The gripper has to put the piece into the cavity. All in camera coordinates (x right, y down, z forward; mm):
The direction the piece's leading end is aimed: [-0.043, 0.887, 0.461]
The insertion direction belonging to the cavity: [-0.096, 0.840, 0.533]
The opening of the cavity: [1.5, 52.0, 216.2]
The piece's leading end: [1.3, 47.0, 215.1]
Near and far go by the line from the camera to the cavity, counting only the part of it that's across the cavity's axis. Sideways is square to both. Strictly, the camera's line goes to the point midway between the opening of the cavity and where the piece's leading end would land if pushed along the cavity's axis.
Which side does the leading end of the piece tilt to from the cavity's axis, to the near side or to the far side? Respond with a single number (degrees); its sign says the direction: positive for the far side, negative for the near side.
-5

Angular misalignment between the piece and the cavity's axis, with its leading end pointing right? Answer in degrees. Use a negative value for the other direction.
+4

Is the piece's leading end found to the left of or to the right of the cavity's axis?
Left

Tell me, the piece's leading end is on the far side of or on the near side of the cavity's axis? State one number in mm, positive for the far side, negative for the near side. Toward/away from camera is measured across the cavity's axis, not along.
+1.7
